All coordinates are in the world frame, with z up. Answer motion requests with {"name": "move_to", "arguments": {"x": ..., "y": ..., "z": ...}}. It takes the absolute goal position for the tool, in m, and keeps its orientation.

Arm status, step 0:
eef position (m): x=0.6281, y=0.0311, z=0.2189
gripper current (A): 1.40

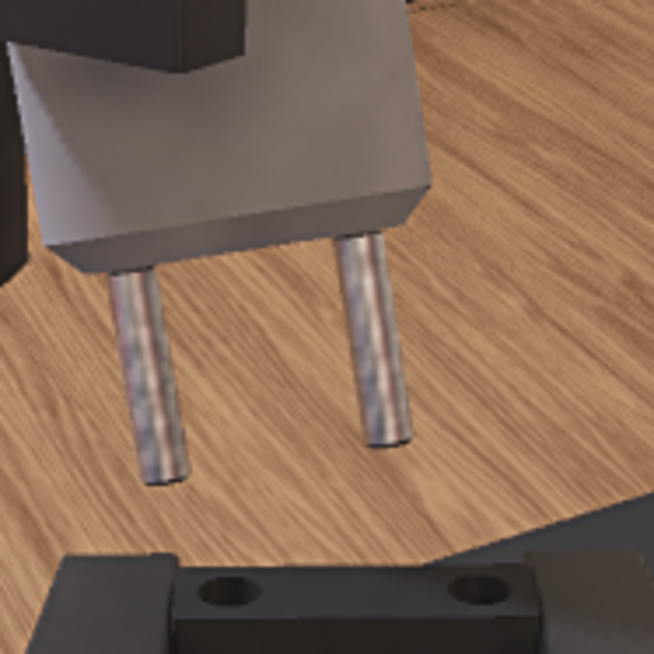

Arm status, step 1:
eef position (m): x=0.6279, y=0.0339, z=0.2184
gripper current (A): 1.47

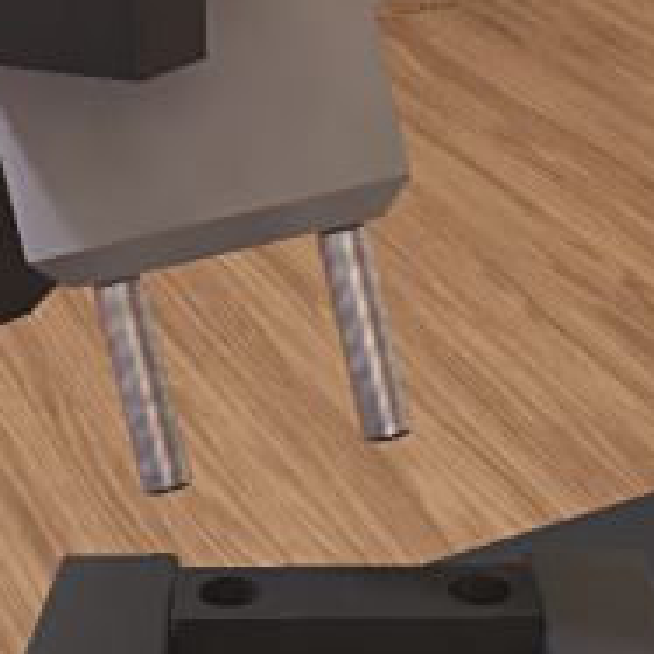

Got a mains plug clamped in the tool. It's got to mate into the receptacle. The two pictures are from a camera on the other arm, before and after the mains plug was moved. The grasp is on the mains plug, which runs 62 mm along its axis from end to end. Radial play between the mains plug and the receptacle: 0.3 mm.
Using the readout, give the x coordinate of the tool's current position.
0.6279 m

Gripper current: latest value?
1.47 A

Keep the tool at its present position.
{"name": "move_to", "arguments": {"x": 0.6279, "y": 0.0339, "z": 0.2184}}
